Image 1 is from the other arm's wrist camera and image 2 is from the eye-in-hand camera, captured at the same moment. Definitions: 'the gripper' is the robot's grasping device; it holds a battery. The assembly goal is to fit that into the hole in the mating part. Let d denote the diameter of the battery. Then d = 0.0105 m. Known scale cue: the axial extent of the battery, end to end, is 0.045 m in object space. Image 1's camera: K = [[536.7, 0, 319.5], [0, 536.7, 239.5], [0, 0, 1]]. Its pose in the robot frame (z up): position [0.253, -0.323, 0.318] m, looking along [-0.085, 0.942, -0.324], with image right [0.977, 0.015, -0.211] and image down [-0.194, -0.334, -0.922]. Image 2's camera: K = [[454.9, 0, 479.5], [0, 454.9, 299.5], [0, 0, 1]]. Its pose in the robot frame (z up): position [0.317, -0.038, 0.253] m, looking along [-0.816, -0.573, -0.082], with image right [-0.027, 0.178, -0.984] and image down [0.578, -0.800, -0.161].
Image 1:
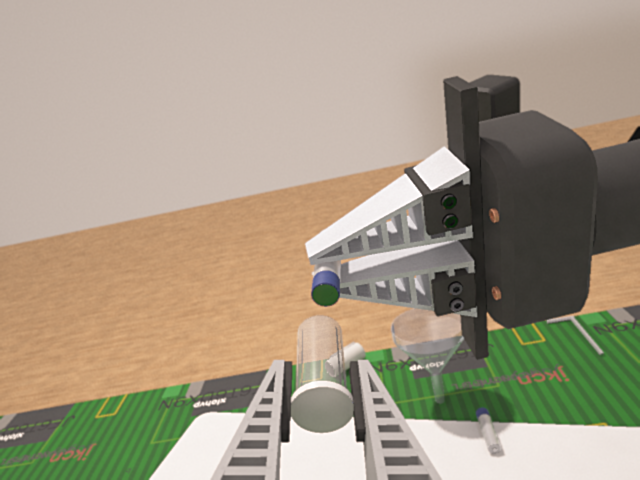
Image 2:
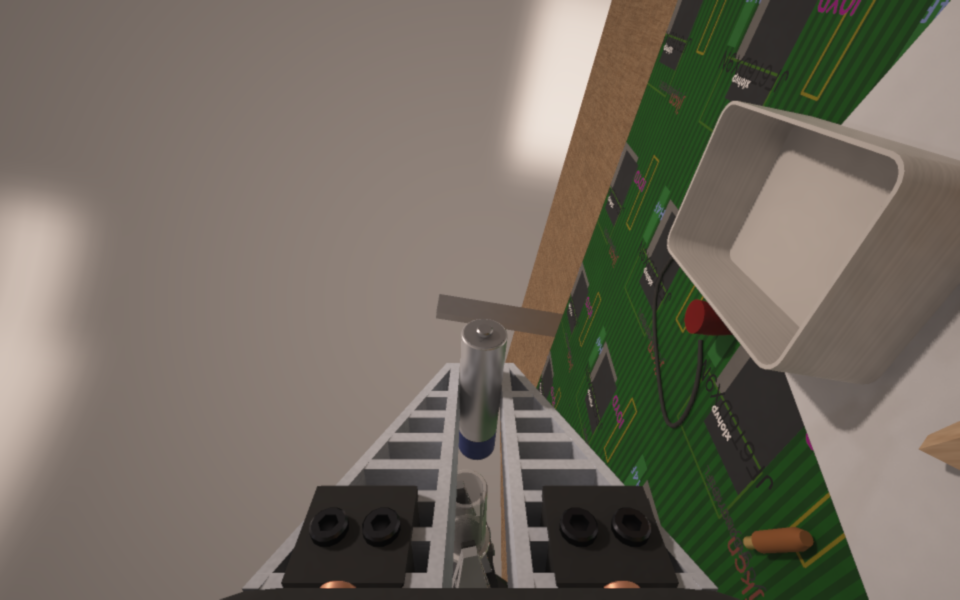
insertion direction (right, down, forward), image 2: [-0.02, 0.82, 0.58]
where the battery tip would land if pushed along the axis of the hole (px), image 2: (475, 493)
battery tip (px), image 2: (476, 444)
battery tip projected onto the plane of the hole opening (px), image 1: (327, 339)
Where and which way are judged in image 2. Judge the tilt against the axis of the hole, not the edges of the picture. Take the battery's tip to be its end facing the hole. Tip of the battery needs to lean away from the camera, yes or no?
No
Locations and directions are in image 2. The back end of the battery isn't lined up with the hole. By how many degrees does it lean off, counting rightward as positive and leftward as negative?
+2°
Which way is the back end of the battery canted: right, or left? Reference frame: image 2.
It's canted right.
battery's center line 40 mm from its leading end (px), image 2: (483, 345)
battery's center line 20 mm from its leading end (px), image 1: (327, 267)
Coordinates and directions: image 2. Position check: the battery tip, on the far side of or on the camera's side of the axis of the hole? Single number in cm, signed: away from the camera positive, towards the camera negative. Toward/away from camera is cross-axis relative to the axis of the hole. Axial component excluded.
-0.2
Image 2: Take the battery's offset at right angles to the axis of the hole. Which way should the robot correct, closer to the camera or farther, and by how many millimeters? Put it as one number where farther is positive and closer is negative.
+2 mm
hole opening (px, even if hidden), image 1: (319, 332)
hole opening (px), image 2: (465, 488)
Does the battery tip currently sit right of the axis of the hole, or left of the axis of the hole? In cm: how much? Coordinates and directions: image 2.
right, 0.3 cm
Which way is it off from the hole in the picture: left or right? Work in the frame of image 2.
Right
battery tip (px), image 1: (325, 295)
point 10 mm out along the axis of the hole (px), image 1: (319, 313)
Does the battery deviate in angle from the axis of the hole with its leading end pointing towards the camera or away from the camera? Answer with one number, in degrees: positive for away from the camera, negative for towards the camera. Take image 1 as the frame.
-1
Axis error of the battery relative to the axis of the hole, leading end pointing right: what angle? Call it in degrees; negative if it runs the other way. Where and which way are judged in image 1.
-4
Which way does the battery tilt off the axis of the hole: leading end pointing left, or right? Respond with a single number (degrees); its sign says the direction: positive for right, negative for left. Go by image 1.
-4
